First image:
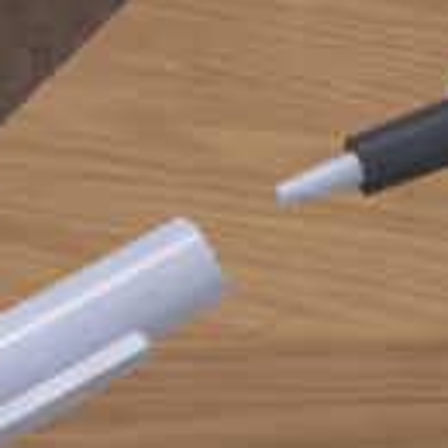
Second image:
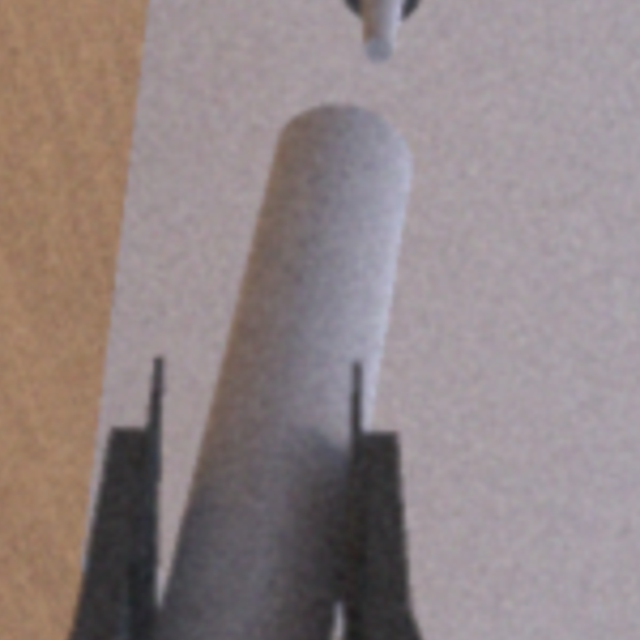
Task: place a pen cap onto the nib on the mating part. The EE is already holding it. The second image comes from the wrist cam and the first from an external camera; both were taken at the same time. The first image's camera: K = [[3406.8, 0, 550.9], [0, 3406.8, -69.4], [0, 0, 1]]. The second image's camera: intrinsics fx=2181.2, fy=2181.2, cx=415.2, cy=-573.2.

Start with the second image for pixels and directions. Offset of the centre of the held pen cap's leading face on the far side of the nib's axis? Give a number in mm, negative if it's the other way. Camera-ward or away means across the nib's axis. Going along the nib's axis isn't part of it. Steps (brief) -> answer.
The second image: leading end at (344, 157), nib at (378, 50)
The first image: leading end at (203, 257), nib at (277, 196)
Let g be the gap along the axis, d the offset away from the second image's camera, and s the offset to the right in the second image
s ≈ -2.2 mm
In the second image it looks 8.5 mm out along the axis: 0.52 g + 0.86 d + 0.01 s = 8.5
In the first image it looks 10.6 mm out along the axis: 0.97 g - 0.18 d - 0.14 s = 10.6
Solving: g = 11.2 mm, d = 3.1 mm
Final answer: 3.1

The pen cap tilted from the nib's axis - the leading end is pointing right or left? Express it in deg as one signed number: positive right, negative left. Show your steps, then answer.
Leading end at (344, 157)
30 mm back along its center line: (281, 456)
If it were straight, that would be at (322, 417)
The difference has a component of 38.4 px left
At about 14.71 px/mm, that's 38.4 / 14.71 = 2.6 mm
Its rear end leans asin(2.6 / 30) = 5° that way, so its leading end points right
Final answer: 5

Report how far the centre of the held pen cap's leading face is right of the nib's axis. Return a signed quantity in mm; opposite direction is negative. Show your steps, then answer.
Leading end at (344, 157), nib at (378, 50)
Gap along the axis ≈ 11.1 mm
Pushed straight on, it lands at (350, 81)
Its miss has a component of 25.6 px left
Scale that way ≈ 11.67 px/mm
Offset = 25.6 / 11.67 = 2.2 mm
Final answer: -2.2

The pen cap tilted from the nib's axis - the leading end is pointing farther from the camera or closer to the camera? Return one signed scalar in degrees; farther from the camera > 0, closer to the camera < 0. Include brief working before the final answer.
Leading end at (344, 157)
30 mm back along its center line: (281, 456)
If it were straight, that would be at (322, 417)
The difference has a component of 46.1 px farther from the camera
At about 12.39 px/mm, that's 46.1 / 12.39 = 3.7 mm
Its rear end leans asin(3.7 / 30) = 7° that way, so its leading end points closer to the camera
Final answer: -7

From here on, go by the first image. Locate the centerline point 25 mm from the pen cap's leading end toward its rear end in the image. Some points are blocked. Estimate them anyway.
(15, 362)

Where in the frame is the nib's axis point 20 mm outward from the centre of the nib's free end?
(119, 255)

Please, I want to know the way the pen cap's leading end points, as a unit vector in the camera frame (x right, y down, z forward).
[0.82, -0.44, 0.37]

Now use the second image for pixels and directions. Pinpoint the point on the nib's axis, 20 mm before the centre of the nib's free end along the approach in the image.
(369, 190)

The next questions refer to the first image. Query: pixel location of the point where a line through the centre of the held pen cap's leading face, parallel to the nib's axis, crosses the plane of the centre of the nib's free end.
(290, 225)
